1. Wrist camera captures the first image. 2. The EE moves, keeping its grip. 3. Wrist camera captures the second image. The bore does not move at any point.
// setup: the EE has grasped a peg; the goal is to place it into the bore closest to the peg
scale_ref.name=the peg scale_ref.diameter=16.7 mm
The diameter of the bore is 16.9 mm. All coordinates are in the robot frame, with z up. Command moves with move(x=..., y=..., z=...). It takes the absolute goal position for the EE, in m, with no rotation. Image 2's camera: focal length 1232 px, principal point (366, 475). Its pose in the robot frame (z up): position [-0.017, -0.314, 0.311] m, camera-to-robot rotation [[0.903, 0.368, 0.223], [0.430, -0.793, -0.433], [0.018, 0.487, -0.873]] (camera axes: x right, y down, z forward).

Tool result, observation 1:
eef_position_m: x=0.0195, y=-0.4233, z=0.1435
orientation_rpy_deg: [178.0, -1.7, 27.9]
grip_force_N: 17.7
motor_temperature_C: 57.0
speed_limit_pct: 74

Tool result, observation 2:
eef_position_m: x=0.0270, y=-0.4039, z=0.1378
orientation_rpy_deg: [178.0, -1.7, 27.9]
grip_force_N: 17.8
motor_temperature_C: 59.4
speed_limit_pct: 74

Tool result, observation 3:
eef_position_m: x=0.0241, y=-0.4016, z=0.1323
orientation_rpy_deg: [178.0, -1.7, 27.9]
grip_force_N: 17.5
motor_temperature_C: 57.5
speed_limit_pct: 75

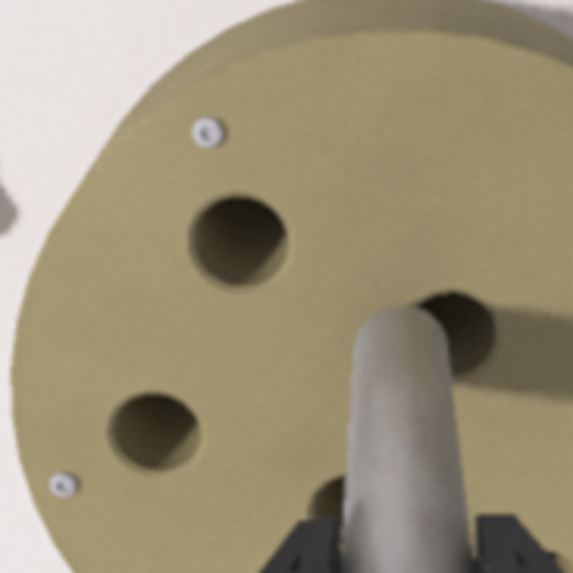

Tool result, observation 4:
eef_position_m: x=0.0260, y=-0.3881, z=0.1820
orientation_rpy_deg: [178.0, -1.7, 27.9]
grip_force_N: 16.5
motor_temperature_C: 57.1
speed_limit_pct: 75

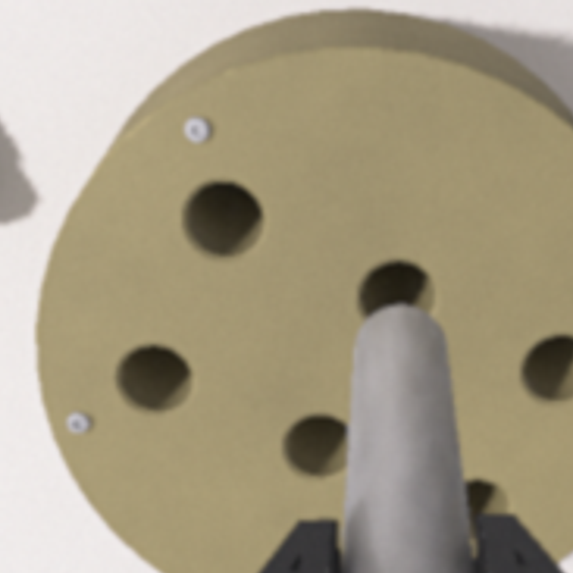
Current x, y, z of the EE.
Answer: x=0.0260, y=-0.3881, z=0.1820

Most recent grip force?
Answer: 16.5 N

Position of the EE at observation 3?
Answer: x=0.0241, y=-0.4016, z=0.1323

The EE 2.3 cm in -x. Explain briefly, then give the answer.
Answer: Now at x=0.0260, y=-0.3881, z=0.1820
Move by x=-0.0230, y=0.0000, z=0.0000
x: 0.0260 - 0.0230 = 0.0030
y: -0.3881 + 0.0000 = -0.3881
z: 0.1820 + 0.0000 = 0.1820
Answer: move(x=0.0030, y=-0.3881, z=0.1820)

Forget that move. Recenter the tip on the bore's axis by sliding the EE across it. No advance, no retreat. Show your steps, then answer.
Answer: Now at x=0.0260, y=-0.3881, z=0.1820
Move by x=0.0068, y=-0.0098, z=0.0000
x: 0.0260 + 0.0068 = 0.0328
y: -0.3881 - 0.0098 = -0.3979
z: 0.1820 + 0.0000 = 0.1820
Answer: move(x=0.0328, y=-0.3979, z=0.1820)
